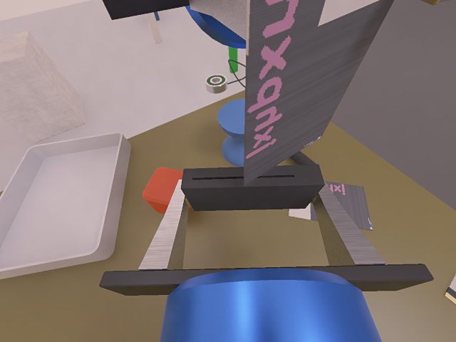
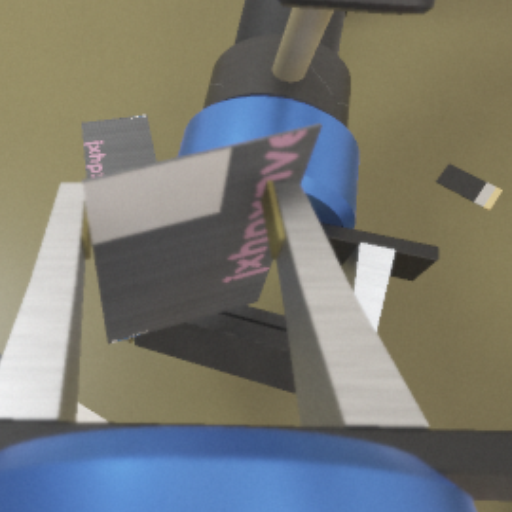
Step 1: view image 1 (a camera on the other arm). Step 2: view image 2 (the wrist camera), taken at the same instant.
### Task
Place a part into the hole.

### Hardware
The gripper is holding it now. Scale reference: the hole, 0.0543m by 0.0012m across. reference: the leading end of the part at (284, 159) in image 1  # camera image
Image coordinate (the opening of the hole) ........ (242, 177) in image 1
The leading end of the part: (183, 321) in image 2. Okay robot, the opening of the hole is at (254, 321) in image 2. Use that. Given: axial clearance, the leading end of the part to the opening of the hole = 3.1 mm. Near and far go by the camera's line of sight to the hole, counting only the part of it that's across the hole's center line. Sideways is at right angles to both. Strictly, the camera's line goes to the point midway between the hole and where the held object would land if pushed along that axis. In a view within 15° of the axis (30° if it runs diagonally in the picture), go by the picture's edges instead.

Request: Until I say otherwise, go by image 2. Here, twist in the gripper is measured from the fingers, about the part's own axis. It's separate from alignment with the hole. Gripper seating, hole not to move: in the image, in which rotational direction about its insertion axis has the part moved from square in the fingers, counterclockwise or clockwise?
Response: Counterclockwise

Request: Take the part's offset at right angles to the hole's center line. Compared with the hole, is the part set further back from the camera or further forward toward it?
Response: Further forward

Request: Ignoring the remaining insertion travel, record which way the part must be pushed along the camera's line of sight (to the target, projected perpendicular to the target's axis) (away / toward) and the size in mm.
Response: Away, 9.5 mm

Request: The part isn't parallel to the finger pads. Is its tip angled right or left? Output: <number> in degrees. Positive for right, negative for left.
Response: 0

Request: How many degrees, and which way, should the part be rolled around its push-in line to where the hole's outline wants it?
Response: 33° clockwise.

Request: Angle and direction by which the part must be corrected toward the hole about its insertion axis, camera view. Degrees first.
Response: 33° clockwise
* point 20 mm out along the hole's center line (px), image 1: (242, 155)
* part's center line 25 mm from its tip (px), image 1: (296, 125)
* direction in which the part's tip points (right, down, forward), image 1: [0.06, 0.52, 0.85]
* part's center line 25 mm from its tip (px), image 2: (188, 287)
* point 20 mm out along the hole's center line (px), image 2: (264, 294)
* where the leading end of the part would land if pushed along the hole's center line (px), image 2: (183, 325)
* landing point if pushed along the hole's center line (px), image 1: (283, 162)

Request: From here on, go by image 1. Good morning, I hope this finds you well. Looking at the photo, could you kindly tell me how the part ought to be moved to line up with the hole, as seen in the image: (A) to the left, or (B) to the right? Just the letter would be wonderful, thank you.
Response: A

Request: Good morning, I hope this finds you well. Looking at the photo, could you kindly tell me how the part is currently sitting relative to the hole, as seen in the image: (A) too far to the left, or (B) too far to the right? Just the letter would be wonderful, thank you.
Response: B

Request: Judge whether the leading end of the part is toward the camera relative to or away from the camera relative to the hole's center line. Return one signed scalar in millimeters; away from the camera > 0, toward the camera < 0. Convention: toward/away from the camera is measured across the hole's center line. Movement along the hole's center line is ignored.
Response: 14.1

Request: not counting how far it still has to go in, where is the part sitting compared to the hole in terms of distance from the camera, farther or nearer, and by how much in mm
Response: farther, 14.1 mm

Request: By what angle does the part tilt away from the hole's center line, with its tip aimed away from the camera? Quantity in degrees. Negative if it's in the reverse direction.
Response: 0
